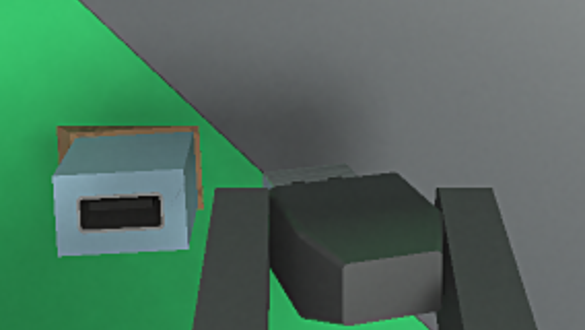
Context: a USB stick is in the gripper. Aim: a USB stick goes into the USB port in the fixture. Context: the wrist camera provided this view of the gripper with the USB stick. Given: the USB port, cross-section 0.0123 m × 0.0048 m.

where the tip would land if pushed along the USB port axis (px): (303, 143)

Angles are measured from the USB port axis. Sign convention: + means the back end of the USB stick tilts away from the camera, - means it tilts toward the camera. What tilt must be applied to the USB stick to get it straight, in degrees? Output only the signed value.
+4.8

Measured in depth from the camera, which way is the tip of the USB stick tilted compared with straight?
Away from the camera
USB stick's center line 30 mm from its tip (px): (389, 284)

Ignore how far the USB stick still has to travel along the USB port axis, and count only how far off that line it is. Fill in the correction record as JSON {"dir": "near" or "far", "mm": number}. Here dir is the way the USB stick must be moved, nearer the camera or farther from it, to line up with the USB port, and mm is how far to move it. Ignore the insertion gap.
{"dir": "far", "mm": 15.7}

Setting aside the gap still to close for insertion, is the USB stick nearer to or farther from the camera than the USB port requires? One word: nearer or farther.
nearer
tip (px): (304, 183)
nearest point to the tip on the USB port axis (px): (102, 259)

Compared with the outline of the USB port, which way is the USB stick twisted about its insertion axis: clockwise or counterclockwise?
It's twisted clockwise.

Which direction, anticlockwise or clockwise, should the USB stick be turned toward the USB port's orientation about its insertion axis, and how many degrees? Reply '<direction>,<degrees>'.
anticlockwise,3.2
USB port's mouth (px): (120, 212)

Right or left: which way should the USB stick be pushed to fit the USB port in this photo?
It should be pushed to the left.

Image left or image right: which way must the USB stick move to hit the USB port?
Image left

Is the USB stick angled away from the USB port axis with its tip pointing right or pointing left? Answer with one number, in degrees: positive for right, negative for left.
-16.2

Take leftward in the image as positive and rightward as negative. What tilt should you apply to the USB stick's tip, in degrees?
-16.2°
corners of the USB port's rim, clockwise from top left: (79, 199), (159, 195), (161, 226), (81, 230)
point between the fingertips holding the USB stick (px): (351, 221)
